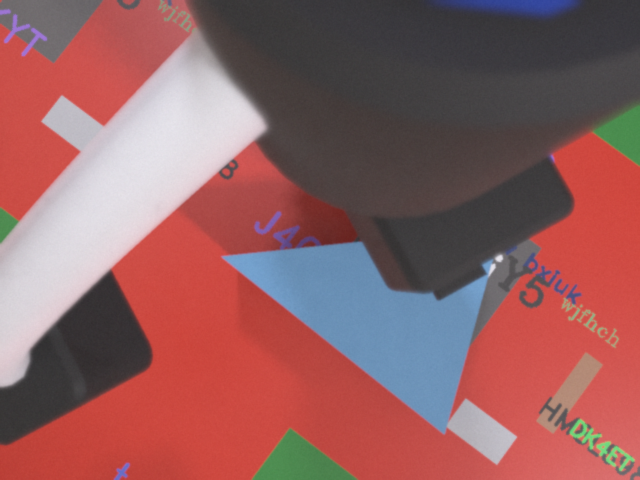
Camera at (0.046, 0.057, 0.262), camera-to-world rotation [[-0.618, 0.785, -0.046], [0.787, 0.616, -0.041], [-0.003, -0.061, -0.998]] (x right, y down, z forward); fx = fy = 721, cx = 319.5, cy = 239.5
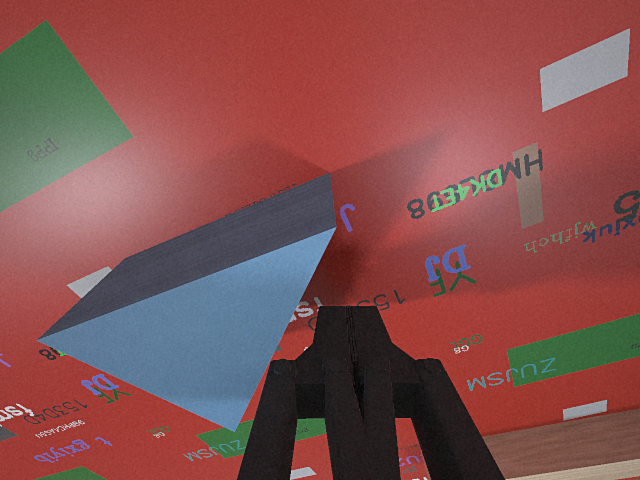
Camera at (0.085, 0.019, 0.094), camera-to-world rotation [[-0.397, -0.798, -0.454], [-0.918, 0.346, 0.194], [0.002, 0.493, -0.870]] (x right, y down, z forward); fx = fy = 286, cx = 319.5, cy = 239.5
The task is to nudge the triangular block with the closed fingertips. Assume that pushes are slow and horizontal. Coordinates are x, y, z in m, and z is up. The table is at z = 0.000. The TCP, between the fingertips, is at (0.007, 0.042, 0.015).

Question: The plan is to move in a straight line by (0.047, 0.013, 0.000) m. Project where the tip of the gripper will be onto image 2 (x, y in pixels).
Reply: (254, 234)

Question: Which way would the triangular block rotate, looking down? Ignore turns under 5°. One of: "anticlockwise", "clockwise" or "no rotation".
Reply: anticlockwise
